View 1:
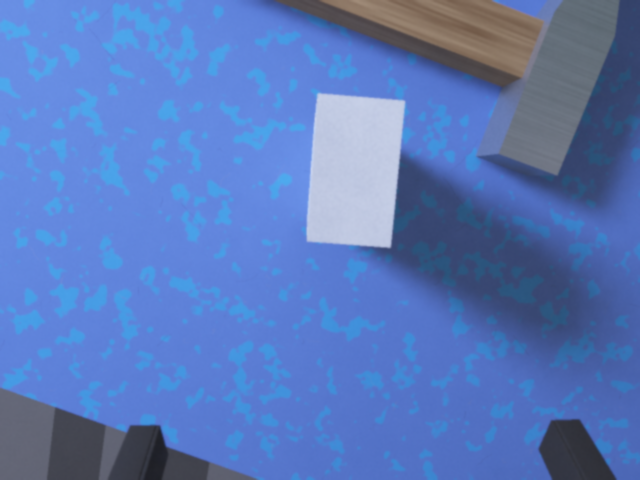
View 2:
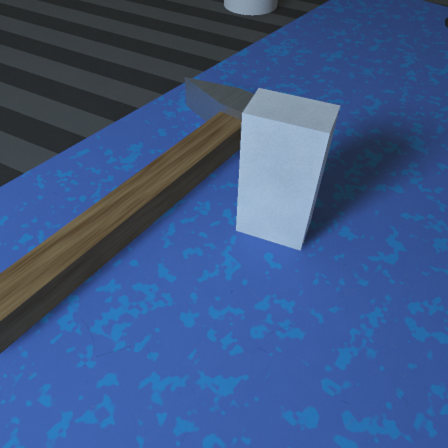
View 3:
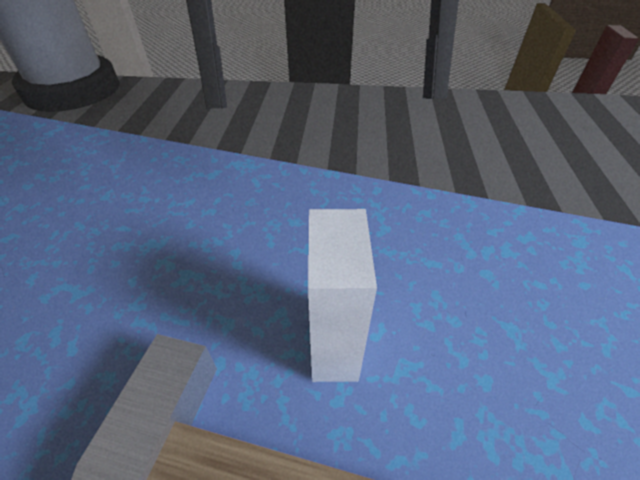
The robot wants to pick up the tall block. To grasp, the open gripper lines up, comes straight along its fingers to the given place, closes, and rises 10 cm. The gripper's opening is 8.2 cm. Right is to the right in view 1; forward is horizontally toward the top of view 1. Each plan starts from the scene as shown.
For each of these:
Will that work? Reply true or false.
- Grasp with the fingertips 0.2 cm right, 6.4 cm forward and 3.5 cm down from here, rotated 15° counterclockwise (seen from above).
true
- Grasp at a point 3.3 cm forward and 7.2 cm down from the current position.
false
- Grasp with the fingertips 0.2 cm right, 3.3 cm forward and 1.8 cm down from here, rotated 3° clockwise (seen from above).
false
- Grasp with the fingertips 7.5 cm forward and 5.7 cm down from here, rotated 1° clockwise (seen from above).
true
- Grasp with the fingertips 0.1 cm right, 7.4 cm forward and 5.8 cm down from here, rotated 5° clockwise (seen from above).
true
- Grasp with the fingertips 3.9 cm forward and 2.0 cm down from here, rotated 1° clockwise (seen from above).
false
